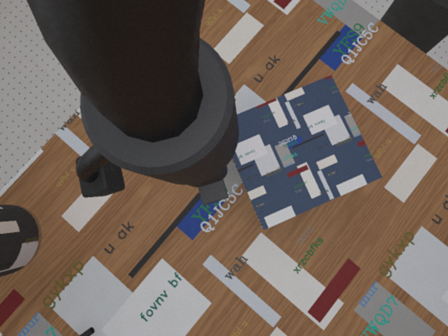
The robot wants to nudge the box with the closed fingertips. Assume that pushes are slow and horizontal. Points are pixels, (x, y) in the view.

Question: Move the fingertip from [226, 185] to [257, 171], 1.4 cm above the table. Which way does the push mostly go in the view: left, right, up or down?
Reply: right

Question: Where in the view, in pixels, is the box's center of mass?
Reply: [294, 153]

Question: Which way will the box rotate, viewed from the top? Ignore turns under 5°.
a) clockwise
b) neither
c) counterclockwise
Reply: b
